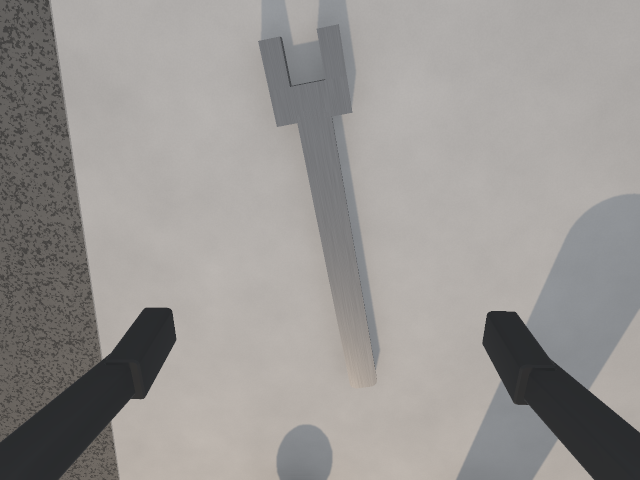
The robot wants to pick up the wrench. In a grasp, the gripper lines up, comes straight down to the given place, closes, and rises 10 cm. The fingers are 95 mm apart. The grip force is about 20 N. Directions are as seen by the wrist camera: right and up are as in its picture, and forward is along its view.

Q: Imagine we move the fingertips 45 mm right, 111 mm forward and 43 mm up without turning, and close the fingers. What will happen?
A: A finger hits the wrench on the way in.
